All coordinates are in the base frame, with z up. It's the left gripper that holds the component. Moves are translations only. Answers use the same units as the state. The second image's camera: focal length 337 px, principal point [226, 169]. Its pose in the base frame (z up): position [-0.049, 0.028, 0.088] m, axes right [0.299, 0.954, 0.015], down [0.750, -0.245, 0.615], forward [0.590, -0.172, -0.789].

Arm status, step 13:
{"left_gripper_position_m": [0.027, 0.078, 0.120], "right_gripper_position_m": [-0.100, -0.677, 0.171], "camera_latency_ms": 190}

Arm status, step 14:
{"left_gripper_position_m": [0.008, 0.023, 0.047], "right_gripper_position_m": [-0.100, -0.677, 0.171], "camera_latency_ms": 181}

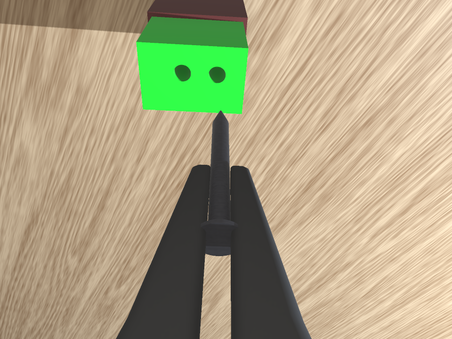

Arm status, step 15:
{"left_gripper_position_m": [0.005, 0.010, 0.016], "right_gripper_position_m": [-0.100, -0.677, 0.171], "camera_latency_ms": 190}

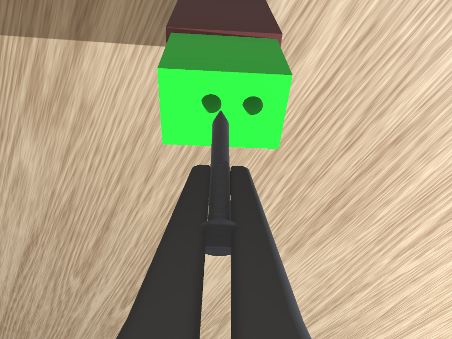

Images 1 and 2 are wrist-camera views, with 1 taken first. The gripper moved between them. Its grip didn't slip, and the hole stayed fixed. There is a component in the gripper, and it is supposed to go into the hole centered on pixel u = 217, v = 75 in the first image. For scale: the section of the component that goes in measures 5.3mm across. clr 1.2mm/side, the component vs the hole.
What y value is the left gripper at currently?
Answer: 0.010
